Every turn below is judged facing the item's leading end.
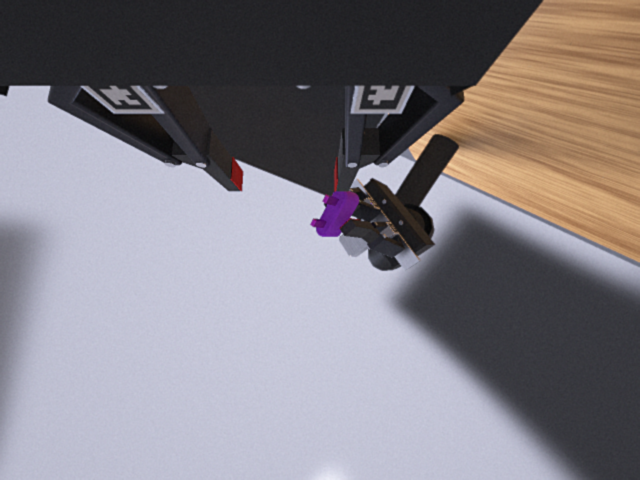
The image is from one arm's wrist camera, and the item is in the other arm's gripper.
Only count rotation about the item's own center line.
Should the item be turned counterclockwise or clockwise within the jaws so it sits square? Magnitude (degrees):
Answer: Clockwise, 19°
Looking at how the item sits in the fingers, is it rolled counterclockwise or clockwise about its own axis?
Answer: Counterclockwise
